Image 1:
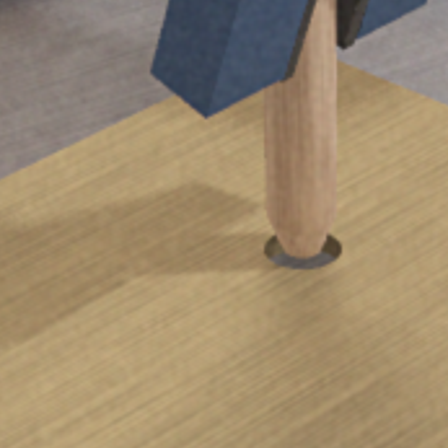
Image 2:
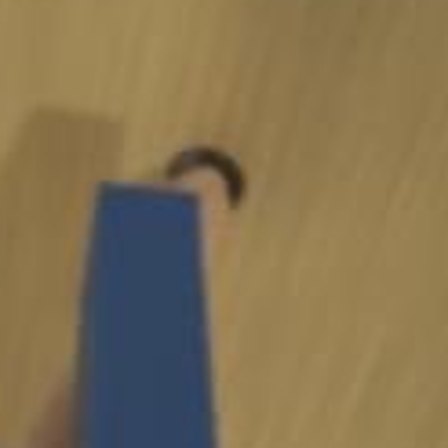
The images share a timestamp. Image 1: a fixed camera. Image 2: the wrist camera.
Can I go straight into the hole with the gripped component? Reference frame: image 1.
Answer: Yes. It's lined up and straight, so slide it straight in.
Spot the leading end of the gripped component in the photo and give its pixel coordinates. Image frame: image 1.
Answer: (302, 247)
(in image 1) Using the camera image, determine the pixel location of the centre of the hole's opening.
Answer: (302, 248)
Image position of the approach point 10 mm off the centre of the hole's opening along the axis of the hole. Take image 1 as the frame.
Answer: (302, 179)
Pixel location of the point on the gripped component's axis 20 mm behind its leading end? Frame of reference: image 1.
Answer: (299, 107)
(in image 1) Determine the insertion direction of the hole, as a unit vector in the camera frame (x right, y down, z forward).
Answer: [0.05, 0.88, 0.47]
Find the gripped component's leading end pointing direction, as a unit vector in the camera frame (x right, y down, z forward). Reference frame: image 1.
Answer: [0.06, 0.88, 0.48]
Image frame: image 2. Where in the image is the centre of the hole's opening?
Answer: (205, 182)
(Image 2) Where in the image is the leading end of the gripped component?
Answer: (205, 183)
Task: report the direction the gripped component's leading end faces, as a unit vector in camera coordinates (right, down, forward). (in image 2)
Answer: [0.31, -0.60, 0.73]
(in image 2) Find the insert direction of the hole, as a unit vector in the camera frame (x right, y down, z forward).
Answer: [0.31, -0.59, 0.74]
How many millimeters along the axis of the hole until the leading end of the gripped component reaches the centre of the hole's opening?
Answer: 0.2 mm
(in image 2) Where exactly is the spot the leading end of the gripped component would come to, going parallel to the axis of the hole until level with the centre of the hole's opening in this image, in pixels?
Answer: (205, 182)
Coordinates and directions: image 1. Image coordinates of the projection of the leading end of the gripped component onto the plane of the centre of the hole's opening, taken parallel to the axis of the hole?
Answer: (302, 249)
